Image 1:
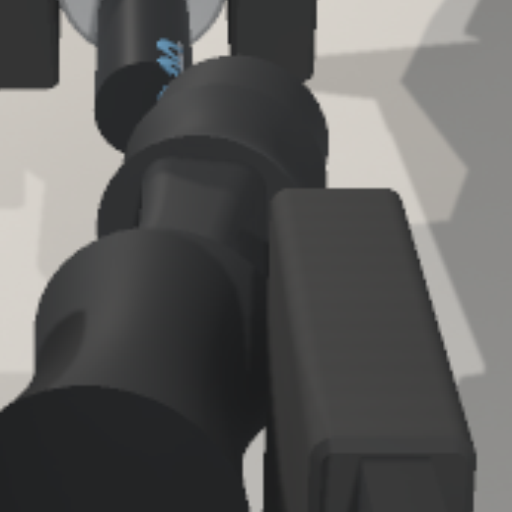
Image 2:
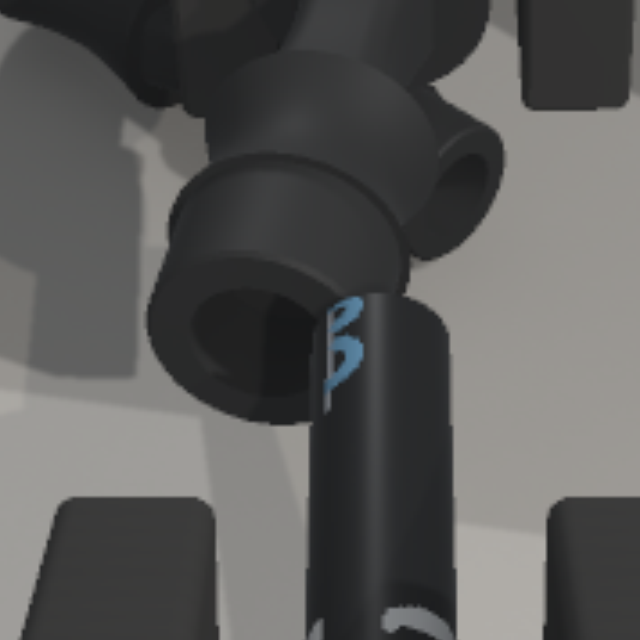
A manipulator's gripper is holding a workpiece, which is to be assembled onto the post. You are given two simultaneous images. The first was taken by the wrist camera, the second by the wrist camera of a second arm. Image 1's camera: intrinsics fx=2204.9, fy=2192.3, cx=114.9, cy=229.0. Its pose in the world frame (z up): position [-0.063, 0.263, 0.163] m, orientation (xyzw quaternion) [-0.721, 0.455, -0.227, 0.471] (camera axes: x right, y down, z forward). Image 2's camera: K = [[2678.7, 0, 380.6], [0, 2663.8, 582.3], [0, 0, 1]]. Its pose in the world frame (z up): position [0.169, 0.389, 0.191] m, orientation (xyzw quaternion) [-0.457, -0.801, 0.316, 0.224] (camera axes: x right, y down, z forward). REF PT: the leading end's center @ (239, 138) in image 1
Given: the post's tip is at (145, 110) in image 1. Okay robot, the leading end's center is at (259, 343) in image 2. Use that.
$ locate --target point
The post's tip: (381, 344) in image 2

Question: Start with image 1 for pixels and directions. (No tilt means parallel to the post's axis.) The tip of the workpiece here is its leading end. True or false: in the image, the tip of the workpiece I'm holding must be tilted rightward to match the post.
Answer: False
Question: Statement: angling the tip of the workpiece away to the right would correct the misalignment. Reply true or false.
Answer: false
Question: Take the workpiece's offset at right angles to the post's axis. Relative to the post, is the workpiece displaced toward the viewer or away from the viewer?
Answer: Away from the viewer
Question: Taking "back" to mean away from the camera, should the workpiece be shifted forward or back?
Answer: forward
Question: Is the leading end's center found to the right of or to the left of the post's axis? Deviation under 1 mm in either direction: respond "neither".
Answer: right
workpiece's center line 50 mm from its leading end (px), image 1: (114, 481)
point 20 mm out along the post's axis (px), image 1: (147, 216)
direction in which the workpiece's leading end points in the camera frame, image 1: [0.18, -0.40, 0.90]
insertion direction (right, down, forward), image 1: [0.00, -0.40, 0.92]
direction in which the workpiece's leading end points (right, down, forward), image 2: [-0.18, 0.73, -0.66]
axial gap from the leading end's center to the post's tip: 1.9 mm
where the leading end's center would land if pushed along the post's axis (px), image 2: (258, 366)
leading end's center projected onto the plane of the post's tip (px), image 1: (238, 129)
